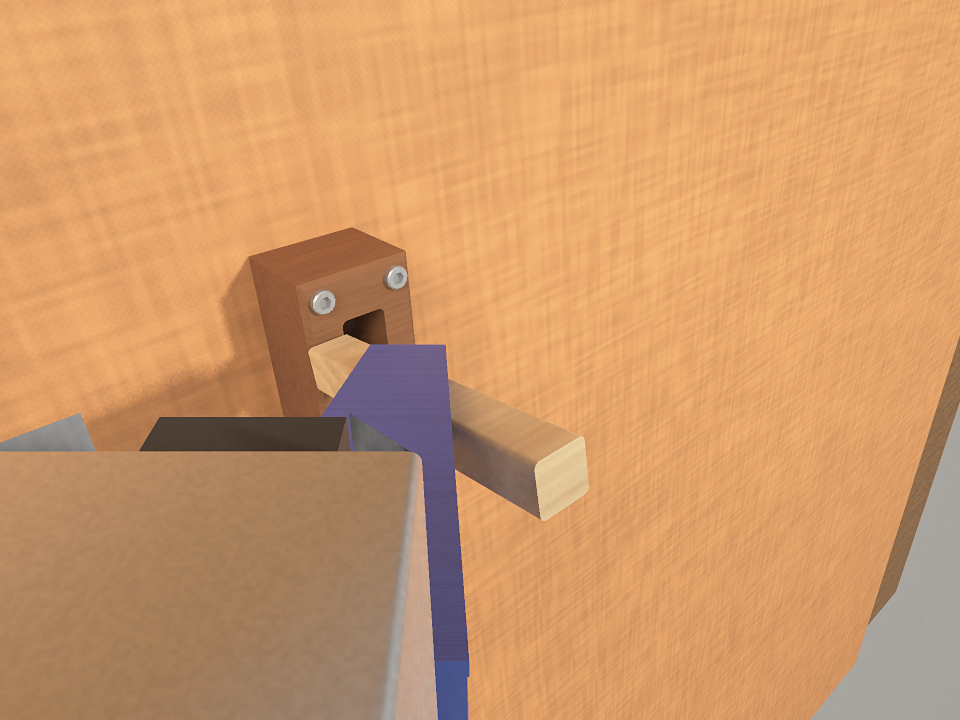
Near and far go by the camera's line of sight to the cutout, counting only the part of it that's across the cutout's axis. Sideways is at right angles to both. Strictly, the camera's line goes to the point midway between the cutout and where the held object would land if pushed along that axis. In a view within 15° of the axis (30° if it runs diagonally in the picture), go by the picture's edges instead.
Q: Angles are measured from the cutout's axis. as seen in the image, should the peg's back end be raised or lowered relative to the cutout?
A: it should be lowered.
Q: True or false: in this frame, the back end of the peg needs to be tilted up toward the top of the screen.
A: False
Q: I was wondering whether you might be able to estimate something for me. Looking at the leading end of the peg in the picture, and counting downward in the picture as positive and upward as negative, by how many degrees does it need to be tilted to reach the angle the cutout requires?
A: -5°
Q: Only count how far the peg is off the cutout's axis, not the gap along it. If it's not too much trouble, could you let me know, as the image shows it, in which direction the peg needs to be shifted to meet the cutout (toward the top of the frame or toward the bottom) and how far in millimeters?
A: Toward the top of the frame, 11 mm
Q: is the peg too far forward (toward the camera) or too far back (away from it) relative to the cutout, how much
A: too far forward, 6 mm
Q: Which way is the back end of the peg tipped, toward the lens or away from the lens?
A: Toward the lens
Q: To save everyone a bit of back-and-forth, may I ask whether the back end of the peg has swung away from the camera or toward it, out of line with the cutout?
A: Toward
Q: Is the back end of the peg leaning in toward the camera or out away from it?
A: toward
